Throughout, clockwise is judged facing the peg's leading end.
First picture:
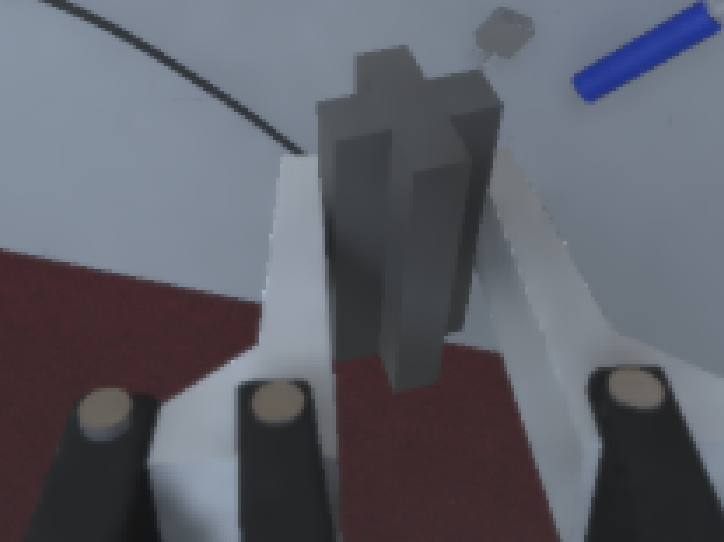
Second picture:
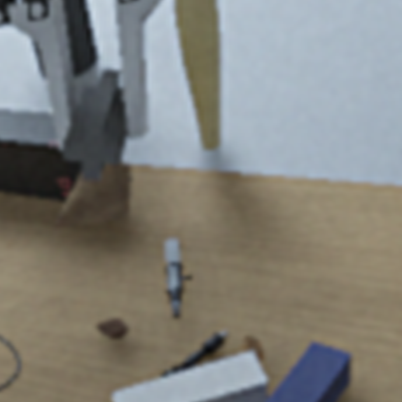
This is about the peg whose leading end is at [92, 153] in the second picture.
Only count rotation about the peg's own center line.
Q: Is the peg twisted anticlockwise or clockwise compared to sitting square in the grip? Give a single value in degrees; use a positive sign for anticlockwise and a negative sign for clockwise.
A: -13.7

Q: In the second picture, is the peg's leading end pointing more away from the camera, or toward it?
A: toward

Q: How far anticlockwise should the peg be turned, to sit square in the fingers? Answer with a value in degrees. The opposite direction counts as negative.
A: 13.7
